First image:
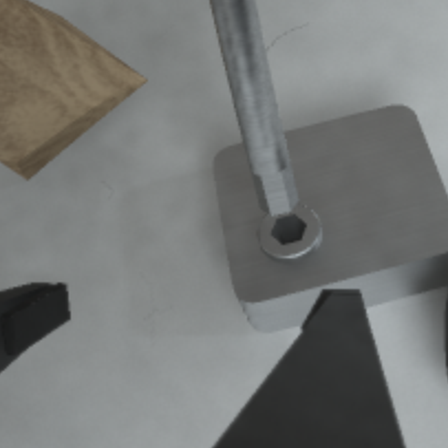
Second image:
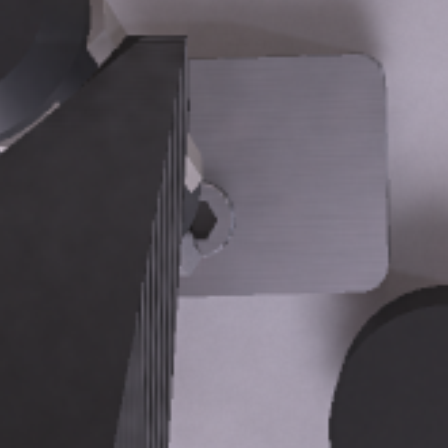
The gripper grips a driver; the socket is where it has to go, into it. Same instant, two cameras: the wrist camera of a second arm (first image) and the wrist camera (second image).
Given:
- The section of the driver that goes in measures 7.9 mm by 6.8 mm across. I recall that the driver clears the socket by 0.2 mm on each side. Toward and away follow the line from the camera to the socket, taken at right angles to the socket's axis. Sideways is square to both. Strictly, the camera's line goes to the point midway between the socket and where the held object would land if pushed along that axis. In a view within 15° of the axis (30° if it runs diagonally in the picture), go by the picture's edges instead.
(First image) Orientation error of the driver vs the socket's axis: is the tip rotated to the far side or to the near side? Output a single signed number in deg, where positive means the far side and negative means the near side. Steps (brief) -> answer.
Tip at (280, 206)
30 mm back along its center line: (248, 70)
If it were straight, that would be at (248, 104)
The difference has a component of 38.8 px to the far side
At about 3.97 px/mm, that's 38.8 / 3.97 = 9.8 mm
Its tail end leans asin(9.8 / 30) = 19° that way, so its tip points to the near side
=> -19
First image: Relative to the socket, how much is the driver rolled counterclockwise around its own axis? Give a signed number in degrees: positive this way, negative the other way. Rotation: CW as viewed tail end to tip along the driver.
-2
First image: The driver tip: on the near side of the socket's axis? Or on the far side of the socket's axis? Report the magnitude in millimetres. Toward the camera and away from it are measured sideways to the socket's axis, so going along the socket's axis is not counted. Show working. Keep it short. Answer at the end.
The first image: tip at (280, 206), socket at (288, 229)
The second image: tip at (180, 256), socket at (195, 220)
Let g be the gap along the axis, d the offset away from the first image's camera, and s the offset to the right in the first image
s ≈ -0.3 mm
In the first image it looks 4.9 mm out along the axis: 0.58 g + 0.82 d = 4.9
In the second image it looks 3.4 mm across the axis (down is positive): -0.85 d + 0.53 s = 3.4
Solving: g = 14.4 mm, d = -4.2 mm
=> Near side, 4.2 mm
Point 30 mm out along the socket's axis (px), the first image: (261, 140)
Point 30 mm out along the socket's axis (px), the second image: (161, 247)
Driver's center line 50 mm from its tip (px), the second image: (122, 195)
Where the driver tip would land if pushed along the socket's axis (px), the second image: (196, 243)
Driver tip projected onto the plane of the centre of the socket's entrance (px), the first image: (292, 245)
